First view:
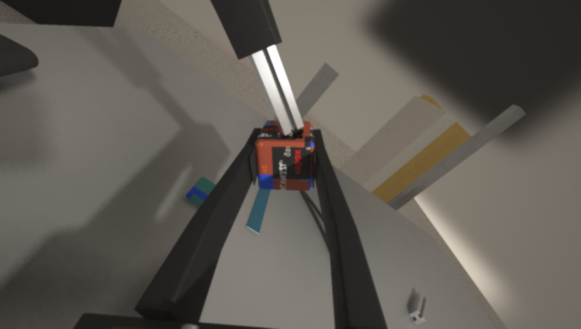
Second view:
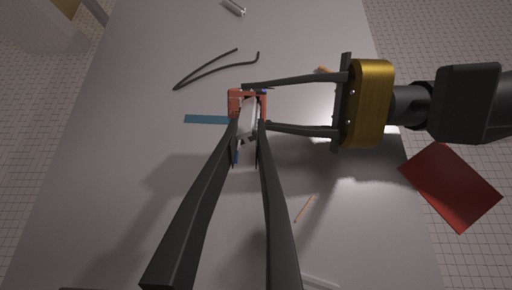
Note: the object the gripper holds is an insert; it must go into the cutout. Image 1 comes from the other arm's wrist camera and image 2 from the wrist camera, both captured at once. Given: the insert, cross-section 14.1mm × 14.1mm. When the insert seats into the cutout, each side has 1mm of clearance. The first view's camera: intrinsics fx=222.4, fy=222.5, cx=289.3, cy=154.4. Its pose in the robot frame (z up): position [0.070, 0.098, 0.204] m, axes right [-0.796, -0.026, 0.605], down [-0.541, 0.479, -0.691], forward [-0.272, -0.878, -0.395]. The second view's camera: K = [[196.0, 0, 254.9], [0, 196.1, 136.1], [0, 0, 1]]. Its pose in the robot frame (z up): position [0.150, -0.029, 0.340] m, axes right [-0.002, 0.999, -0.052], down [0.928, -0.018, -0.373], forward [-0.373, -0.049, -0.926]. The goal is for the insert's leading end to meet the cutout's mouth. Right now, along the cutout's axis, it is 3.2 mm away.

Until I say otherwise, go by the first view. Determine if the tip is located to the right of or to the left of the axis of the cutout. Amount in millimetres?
Right, 0.5 mm
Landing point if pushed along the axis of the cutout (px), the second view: (251, 103)
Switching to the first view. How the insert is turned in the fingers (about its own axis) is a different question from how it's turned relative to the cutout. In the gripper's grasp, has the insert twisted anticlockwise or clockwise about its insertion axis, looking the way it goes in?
Anticlockwise
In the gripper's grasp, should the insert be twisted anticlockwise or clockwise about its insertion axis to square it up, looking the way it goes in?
Clockwise
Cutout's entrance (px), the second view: (251, 103)
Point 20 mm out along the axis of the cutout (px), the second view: (250, 105)
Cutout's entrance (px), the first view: (290, 133)
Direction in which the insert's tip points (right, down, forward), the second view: [0.05, -0.59, 0.81]
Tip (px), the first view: (291, 128)
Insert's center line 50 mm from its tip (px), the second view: (247, 129)
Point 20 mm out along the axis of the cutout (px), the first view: (290, 104)
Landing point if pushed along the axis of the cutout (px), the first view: (291, 133)
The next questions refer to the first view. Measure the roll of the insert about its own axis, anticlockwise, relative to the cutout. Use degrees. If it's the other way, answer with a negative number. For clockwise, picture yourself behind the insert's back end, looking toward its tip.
25
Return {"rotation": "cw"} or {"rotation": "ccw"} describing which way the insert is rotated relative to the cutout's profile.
{"rotation": "ccw"}
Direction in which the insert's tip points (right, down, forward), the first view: [0.35, 0.84, 0.42]
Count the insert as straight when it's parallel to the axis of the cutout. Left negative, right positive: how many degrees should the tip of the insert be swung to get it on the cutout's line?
-20°
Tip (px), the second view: (251, 103)
